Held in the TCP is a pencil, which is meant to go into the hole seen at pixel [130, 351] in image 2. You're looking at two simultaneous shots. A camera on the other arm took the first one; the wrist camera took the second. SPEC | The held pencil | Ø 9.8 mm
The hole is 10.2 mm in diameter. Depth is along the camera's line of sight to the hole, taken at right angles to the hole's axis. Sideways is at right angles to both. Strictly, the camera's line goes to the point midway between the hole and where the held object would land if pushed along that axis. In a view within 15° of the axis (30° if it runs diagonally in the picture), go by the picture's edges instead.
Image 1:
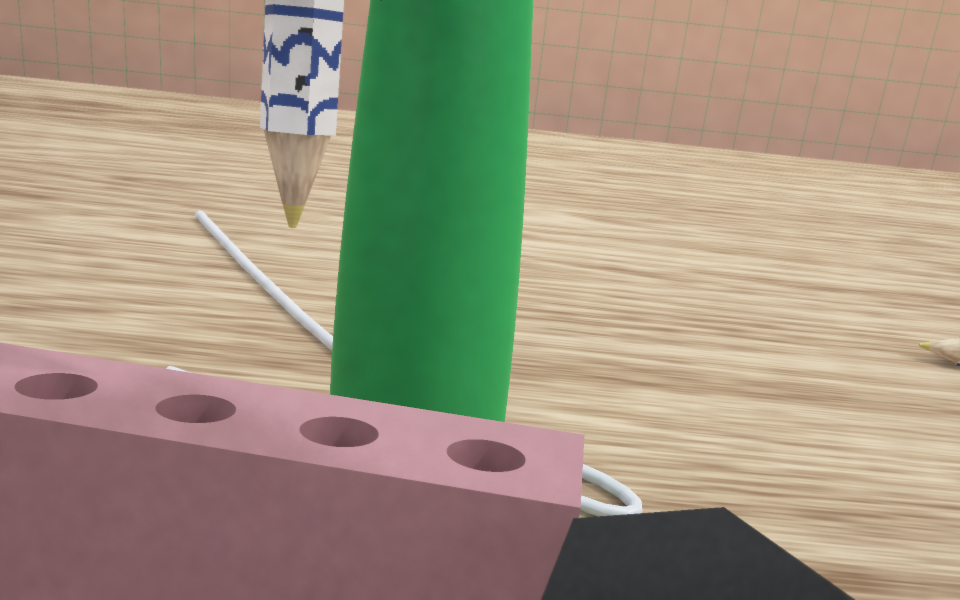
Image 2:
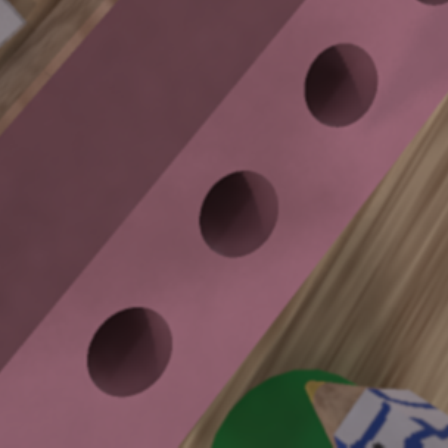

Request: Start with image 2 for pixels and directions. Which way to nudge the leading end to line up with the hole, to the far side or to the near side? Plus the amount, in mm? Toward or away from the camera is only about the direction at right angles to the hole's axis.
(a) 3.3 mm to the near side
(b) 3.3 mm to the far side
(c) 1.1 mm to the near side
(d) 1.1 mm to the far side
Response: a
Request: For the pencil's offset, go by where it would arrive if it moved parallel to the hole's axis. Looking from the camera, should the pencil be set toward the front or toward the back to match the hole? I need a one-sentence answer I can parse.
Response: It should be set toward the front.
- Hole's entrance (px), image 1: (339, 431)
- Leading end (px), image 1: (292, 227)
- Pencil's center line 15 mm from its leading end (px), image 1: (298, 108)
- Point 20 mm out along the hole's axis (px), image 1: (353, 281)
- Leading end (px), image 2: (309, 386)
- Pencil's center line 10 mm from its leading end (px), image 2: (365, 426)
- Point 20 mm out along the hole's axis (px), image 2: (204, 425)
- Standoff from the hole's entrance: 25.0 mm
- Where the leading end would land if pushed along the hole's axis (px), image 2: (205, 301)
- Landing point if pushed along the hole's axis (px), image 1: (278, 410)
